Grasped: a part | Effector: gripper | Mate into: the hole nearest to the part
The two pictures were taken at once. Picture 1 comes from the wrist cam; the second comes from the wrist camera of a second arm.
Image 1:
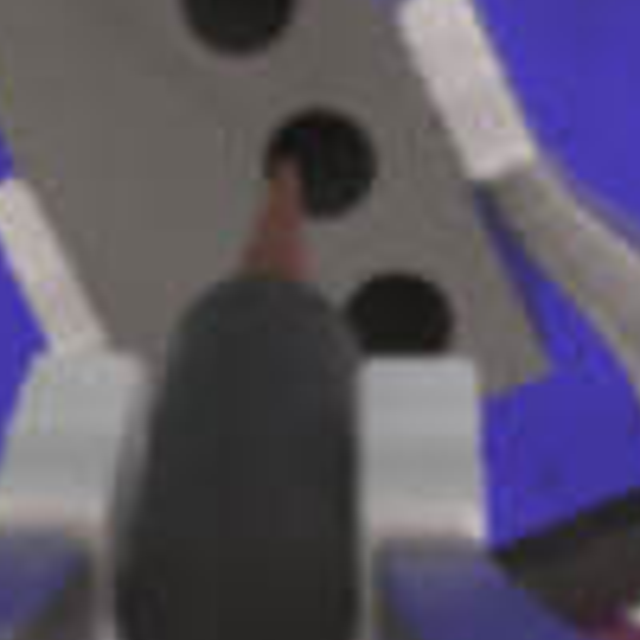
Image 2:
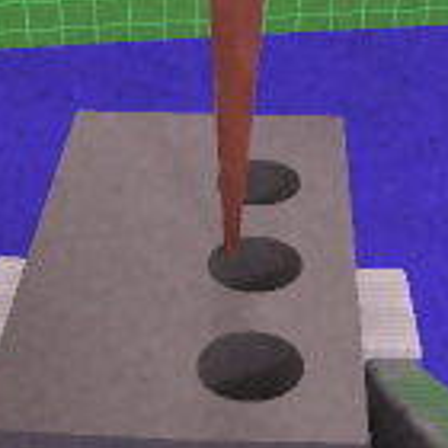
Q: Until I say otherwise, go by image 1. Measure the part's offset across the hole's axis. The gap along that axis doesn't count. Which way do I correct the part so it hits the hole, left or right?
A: right
